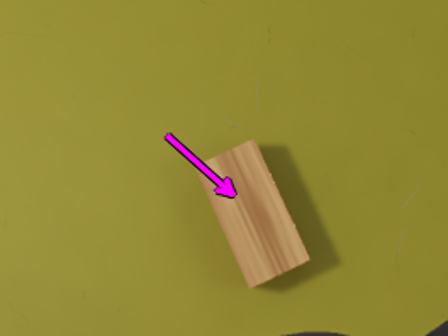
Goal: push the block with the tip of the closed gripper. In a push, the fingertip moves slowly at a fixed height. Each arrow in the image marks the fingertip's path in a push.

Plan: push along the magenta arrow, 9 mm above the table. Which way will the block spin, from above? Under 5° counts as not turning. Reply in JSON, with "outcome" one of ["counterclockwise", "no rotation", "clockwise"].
{"outcome": "no rotation"}
